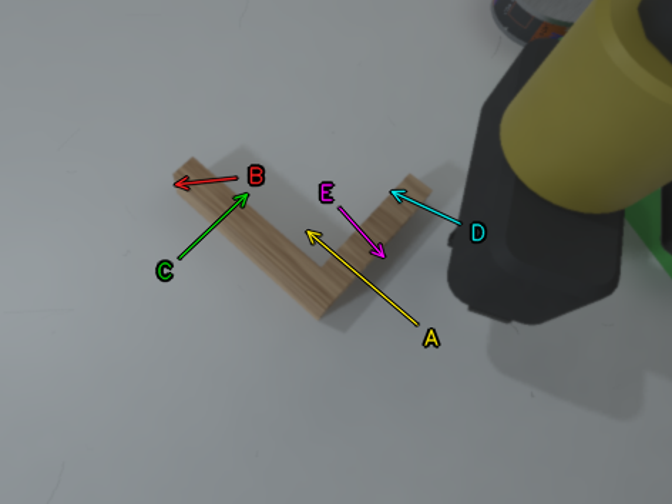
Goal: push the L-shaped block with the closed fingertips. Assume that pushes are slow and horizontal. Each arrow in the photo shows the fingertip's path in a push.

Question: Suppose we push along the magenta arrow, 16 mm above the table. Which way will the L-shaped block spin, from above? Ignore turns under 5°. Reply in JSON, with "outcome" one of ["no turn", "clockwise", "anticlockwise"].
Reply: {"outcome": "clockwise"}
